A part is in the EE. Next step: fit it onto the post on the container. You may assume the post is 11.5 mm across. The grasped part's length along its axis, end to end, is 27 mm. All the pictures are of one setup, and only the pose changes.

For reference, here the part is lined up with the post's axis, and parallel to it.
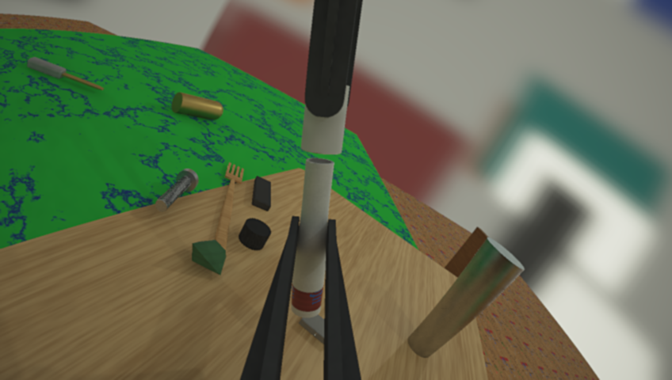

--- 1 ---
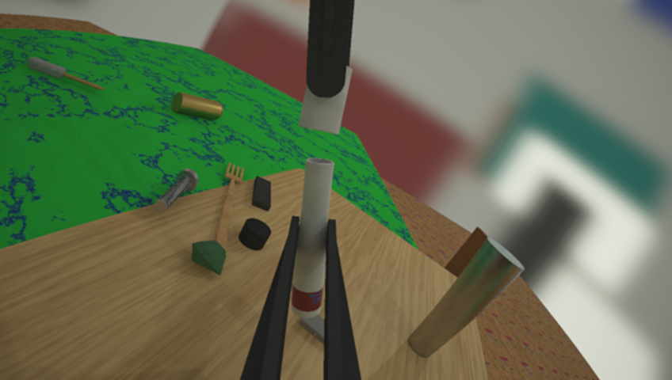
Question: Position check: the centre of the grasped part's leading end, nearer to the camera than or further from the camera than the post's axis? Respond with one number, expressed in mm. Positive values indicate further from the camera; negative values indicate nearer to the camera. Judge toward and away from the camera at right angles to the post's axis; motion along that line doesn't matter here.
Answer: 0
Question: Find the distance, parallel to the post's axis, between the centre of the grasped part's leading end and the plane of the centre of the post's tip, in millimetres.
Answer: 12 mm
